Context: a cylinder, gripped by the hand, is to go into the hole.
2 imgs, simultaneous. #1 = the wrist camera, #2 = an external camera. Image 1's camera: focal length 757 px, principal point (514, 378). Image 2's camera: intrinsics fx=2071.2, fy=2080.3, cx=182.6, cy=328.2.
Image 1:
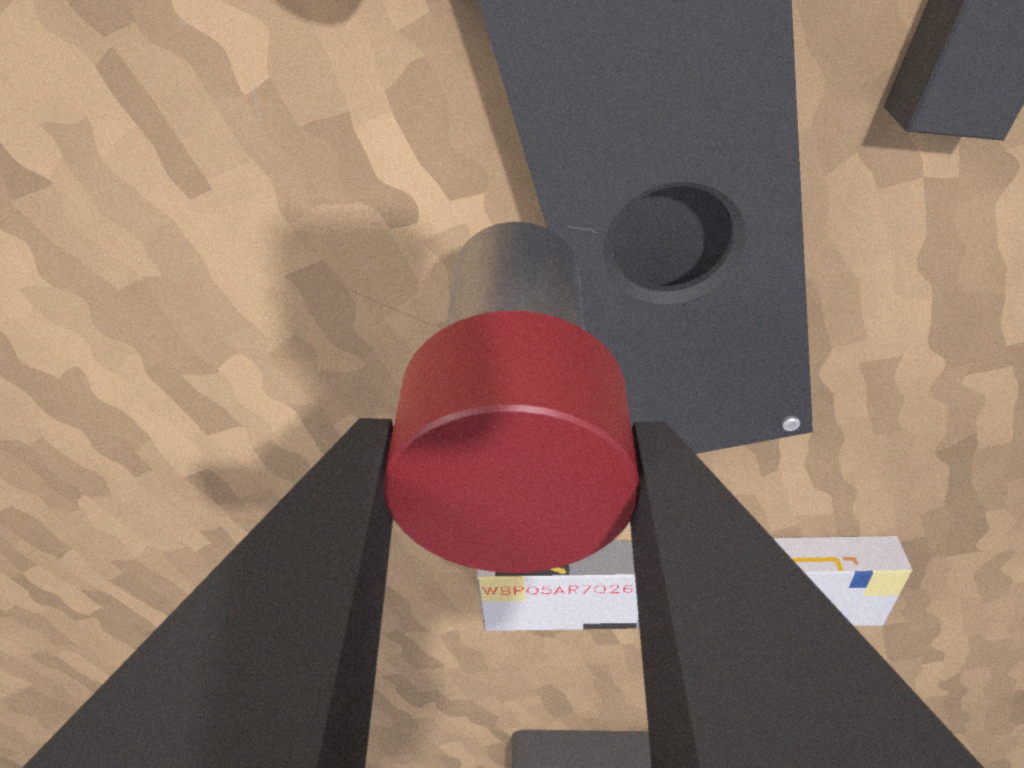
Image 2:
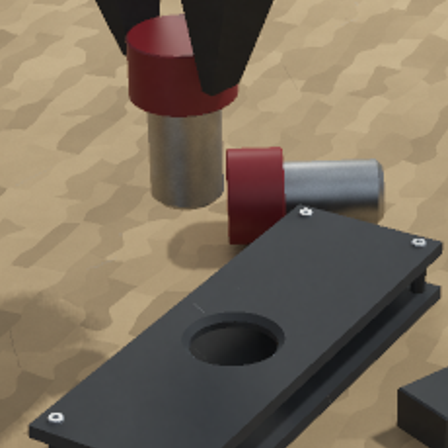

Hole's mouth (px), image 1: (674, 246)
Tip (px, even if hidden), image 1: (516, 270)
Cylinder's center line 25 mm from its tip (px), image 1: (514, 364)
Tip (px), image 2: (187, 196)
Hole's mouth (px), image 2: (233, 338)
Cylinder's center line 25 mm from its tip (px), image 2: (184, 118)
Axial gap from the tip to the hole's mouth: 29 mm
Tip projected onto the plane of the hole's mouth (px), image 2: (190, 281)
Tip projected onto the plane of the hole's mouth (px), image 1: (517, 191)
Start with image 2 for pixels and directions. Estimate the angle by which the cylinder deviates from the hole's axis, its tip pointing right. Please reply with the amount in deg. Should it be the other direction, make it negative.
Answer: 0
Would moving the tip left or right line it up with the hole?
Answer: Right
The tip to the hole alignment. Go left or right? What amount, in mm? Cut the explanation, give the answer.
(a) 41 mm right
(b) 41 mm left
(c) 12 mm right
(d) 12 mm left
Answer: c
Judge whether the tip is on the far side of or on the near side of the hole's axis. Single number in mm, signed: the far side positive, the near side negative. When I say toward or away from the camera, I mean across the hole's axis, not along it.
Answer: 34
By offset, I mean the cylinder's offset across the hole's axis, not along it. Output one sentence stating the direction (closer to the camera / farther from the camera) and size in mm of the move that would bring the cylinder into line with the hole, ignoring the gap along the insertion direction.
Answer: Move it 34 mm closer to the camera.
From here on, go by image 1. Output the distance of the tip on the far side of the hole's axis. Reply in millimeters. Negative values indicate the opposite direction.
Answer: -19
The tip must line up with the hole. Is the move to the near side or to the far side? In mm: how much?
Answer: 19 mm to the far side
